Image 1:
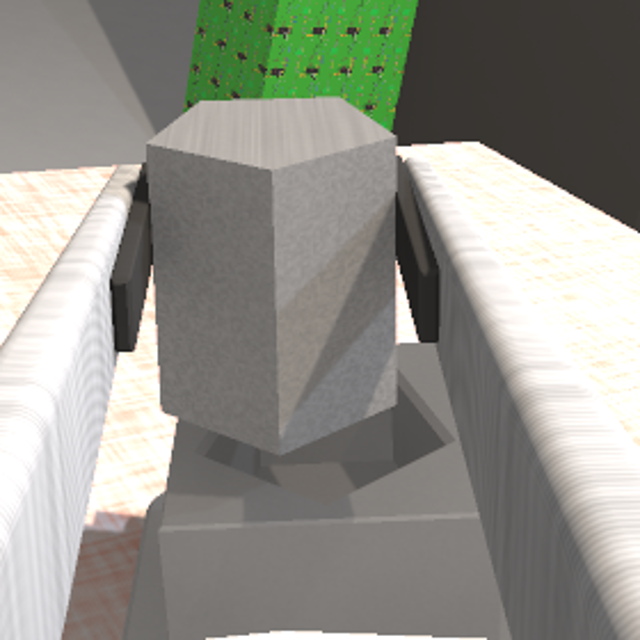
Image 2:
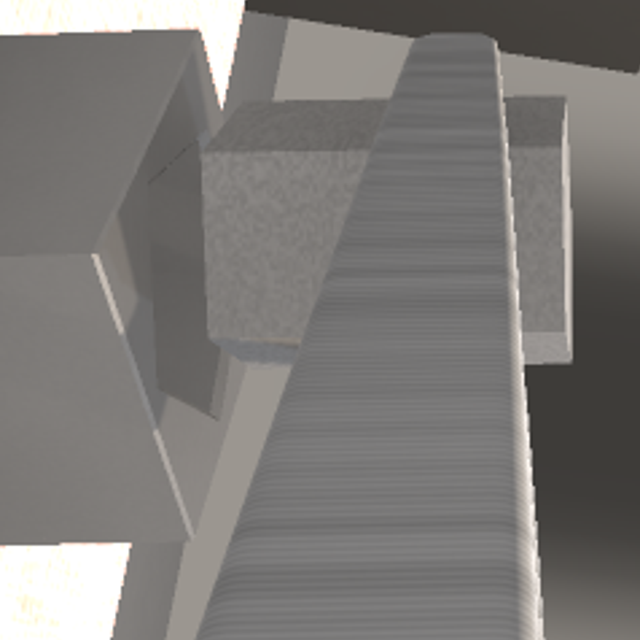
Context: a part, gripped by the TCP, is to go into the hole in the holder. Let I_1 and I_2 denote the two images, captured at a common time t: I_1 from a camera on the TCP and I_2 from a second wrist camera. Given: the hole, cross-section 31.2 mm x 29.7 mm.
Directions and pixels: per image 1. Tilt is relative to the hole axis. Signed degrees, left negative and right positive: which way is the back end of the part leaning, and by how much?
+2°

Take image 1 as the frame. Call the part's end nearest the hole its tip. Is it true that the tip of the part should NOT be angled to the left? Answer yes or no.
yes

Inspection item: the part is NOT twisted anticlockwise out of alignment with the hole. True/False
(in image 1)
False

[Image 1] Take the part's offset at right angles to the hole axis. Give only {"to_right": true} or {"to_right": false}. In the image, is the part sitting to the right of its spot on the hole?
{"to_right": false}

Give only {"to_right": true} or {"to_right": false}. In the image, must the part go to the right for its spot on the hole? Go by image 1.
{"to_right": true}
